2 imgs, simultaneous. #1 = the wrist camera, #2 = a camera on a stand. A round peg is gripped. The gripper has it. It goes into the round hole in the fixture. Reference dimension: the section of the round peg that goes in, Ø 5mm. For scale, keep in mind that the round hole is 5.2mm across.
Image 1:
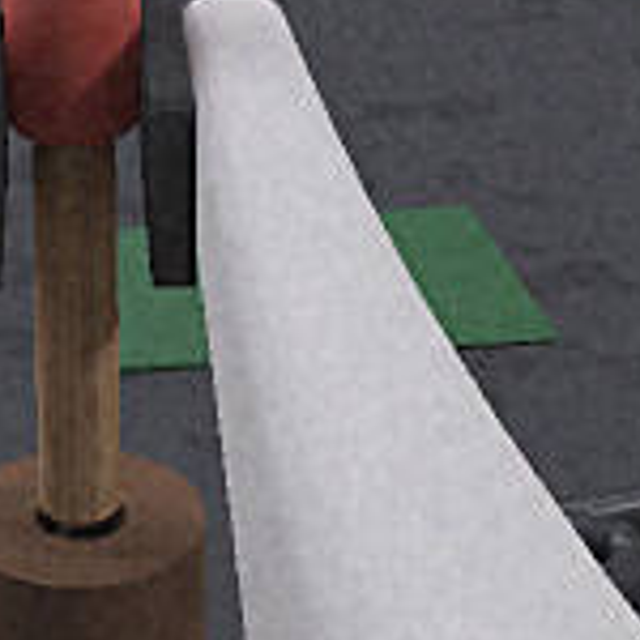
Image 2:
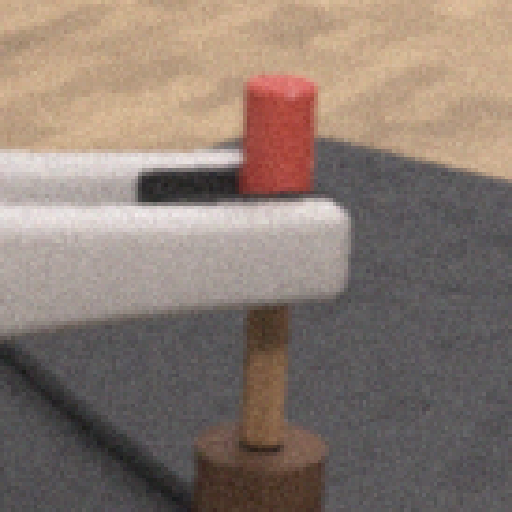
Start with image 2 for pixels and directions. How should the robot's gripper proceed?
It's lined up and straight, so slide it straight in.
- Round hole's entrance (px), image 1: (81, 514)
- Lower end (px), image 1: (80, 513)
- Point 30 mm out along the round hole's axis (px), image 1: (72, 46)
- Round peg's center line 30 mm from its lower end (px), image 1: (72, 44)
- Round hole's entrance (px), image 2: (261, 445)
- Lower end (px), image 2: (260, 443)
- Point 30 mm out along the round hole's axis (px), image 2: (275, 197)
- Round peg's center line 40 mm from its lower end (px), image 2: (279, 109)
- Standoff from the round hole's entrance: 0 mm
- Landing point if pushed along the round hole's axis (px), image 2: (260, 445)
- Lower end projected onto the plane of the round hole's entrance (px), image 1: (80, 515)
